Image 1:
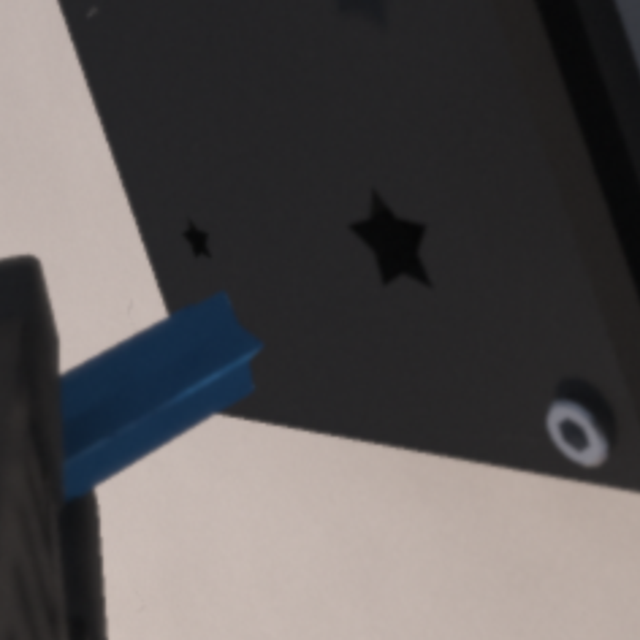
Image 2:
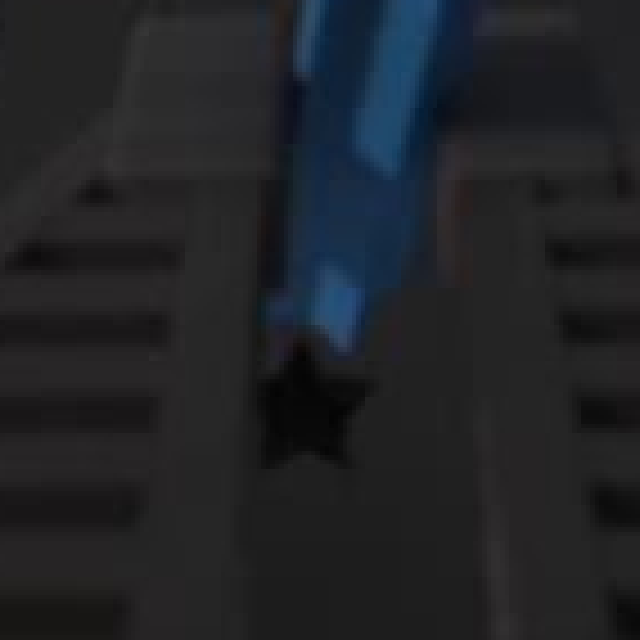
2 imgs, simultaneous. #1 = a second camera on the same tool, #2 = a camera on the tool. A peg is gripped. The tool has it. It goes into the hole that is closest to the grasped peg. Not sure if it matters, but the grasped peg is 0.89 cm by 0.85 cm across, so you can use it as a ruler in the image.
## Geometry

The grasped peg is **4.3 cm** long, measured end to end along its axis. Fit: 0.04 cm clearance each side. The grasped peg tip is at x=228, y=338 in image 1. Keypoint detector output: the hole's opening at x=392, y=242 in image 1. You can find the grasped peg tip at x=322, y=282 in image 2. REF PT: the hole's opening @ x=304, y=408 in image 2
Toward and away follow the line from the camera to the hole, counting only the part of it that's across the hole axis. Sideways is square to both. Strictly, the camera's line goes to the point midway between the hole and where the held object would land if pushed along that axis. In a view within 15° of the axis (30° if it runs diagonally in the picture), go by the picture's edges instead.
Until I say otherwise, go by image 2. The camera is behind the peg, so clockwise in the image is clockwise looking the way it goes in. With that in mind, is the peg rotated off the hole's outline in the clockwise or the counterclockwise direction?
It's rotated off in the clockwise direction.
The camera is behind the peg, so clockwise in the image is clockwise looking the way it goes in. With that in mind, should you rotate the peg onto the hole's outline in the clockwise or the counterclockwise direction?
Rotate it in the counterclockwise direction.
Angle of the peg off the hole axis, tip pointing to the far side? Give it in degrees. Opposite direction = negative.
1
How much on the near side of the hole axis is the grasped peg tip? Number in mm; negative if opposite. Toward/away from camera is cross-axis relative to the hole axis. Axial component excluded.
0.0
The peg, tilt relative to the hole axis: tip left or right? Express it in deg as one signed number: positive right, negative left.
-2
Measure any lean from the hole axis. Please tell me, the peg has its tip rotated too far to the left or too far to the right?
Too far to the left.
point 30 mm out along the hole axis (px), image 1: x=143, y=388
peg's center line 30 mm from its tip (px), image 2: x=376, y=55
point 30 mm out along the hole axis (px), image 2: x=331, y=215
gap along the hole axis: 20.5 mm
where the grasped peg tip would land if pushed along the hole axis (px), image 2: x=305, y=408
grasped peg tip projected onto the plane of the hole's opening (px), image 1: x=392, y=242
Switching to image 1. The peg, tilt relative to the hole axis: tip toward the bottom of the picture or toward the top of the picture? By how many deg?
down, 1 deg
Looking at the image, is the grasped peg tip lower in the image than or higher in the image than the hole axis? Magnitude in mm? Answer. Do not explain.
0.0 mm
